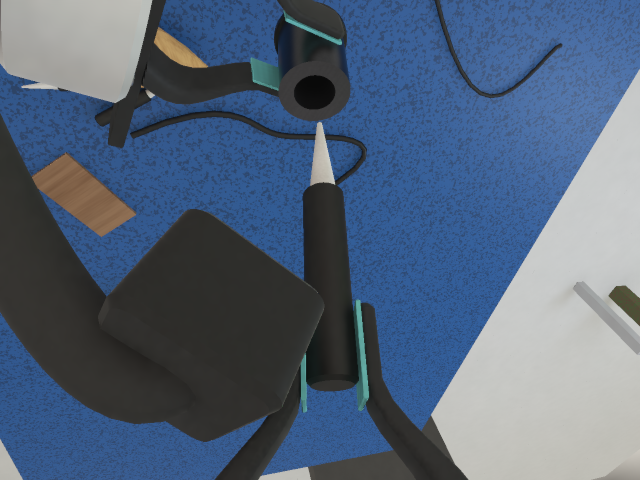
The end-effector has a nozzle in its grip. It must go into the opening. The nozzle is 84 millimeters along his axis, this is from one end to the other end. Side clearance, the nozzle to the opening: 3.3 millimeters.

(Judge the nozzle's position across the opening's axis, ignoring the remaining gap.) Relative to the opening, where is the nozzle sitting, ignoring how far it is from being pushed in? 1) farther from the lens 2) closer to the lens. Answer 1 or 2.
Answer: 2
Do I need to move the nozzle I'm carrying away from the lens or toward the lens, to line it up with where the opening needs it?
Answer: I need to move it away from the lens.
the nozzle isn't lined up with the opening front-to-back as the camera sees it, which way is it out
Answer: forward, toward the camera
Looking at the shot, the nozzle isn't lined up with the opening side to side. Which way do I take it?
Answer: Left
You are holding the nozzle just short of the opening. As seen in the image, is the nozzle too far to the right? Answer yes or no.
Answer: Yes
